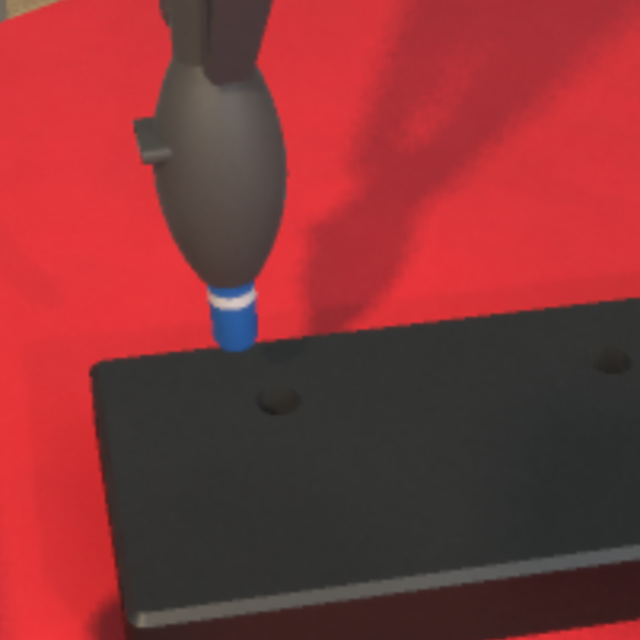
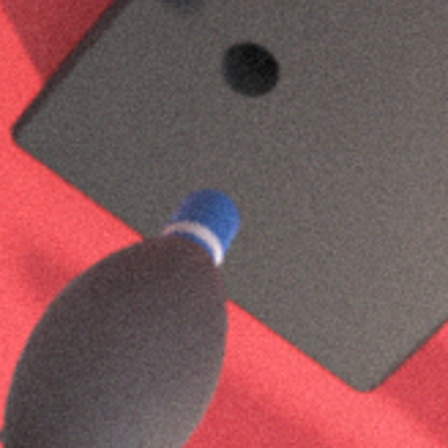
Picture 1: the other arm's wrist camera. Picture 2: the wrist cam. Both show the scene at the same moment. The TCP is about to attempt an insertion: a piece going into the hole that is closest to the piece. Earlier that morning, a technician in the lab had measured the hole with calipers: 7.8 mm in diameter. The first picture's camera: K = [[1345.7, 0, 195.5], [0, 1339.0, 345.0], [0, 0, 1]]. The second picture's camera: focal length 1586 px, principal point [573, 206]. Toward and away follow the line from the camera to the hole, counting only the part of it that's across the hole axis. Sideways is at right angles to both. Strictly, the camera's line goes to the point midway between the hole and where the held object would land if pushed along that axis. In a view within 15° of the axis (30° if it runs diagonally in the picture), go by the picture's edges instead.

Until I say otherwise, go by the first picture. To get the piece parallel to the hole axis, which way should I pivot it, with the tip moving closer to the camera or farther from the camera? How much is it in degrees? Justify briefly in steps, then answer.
If it were straight, the piece would be seen about 51° from end-on
It's seen about 53° from end-on
Its rear end leans 53 - 51 = 2° farther from the camera, so its tip points closer to the camera
Final answer: 2° farther
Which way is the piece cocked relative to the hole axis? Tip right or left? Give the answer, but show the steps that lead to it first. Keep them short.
Tip at [236, 340]
30 mm back along its center line: [221, 179]
If it were straight, that would be at [235, 181]
The difference has a component of 13.9 px left
At about 6.82 px/mm, that's 13.9 / 6.82 = 2.0 mm
Its rear end leans asin(2.0 / 30) = 4° that way, so its tip points right
Final answer: right
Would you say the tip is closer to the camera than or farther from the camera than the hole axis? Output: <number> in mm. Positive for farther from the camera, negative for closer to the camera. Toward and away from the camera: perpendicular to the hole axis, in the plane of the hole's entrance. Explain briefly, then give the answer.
The first picture: tip at [236, 340], hole at [278, 400]
The second picture: tip at [213, 210], hole at [249, 70]
Let g be the gap along the axis, d the offset away from the first picture's camera, and s the offset to the right in the first picture
s ≈ -7.1 mm
In the first picture it looks 9.5 mm out along the axis: 0.75 g + 0.66 d + 0.01 s = 9.5
In the second picture it looks 3.8 mm across the axis (right is positive): -0.91 d + 0.41 s = 3.8
Solving: g = 19.3 mm, d = -7.4 mm
Final answer: -7.4
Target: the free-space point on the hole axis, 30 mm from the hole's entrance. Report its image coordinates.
[281, 259]
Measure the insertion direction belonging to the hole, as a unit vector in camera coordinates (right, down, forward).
[0.02, 0.78, 0.63]
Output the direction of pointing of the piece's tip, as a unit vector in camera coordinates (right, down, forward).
[0.09, 0.79, 0.61]
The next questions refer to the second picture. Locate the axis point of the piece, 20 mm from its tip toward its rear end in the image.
[160, 301]
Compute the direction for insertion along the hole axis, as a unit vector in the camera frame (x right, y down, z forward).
[0.03, -0.49, 0.87]
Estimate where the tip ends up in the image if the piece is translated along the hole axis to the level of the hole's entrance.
[246, 139]
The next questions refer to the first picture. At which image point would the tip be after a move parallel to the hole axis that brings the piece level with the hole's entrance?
[236, 428]
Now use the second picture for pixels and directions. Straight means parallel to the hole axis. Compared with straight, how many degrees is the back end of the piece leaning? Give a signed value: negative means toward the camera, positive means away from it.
+3°
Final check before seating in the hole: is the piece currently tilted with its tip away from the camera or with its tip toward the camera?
It is tilted with its tip 3° toward the camera.
